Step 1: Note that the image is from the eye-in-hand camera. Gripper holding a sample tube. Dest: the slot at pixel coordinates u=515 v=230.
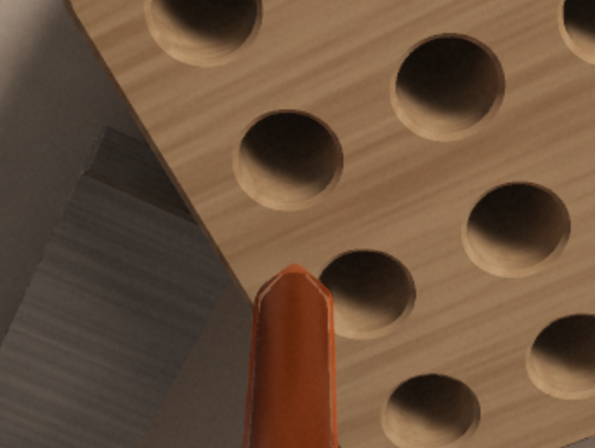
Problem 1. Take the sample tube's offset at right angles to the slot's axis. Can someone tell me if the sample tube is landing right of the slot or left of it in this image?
It's landing left of it.
